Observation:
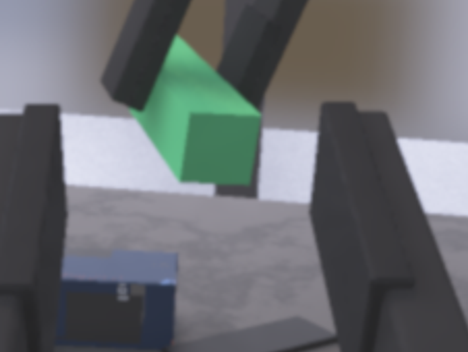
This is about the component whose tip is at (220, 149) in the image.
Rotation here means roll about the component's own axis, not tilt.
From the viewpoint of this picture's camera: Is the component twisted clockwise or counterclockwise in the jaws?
Counterclockwise
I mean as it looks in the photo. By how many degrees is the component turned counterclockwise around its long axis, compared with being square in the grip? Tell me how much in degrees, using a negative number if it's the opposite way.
16
